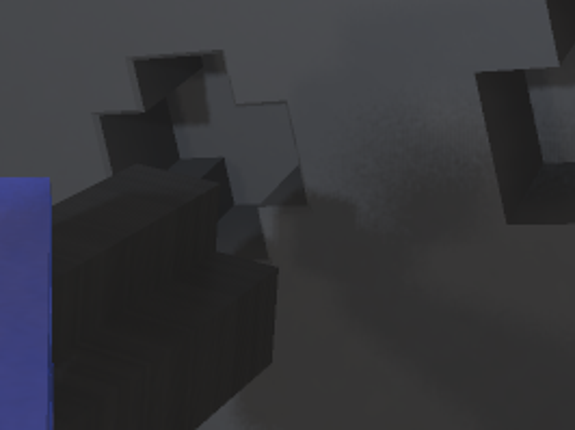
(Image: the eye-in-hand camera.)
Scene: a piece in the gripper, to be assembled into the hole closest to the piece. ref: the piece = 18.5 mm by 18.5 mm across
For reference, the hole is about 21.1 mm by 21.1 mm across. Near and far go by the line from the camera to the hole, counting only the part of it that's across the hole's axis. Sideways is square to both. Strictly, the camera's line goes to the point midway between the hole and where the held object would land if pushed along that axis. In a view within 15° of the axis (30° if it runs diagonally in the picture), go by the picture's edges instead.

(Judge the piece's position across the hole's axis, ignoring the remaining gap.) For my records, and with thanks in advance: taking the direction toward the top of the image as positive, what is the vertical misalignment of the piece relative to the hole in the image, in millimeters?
-6.3 mm
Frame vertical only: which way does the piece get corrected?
Toward the top
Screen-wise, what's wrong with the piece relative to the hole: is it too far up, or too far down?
It's too far down on the screen.
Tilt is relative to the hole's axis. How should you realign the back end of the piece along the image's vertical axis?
Tilt it down
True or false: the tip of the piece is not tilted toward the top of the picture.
True
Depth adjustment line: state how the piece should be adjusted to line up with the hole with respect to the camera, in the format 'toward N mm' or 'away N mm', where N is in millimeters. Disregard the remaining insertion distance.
away 8.0 mm
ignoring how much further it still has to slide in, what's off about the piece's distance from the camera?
it's too close
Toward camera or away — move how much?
8.0 mm away from the camera.
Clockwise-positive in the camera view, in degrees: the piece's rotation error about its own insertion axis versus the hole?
14.0°
